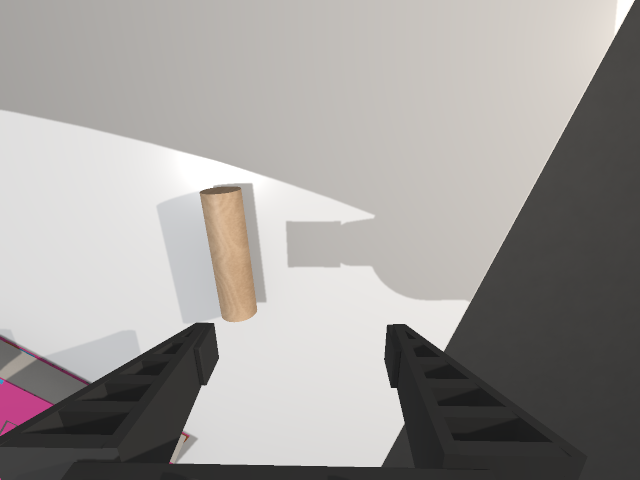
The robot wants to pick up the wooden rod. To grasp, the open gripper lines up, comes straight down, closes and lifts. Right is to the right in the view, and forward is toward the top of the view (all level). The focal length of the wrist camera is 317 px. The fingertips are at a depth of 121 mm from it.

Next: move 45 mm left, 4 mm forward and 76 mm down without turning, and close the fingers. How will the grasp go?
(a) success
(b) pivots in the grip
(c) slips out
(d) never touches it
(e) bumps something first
a
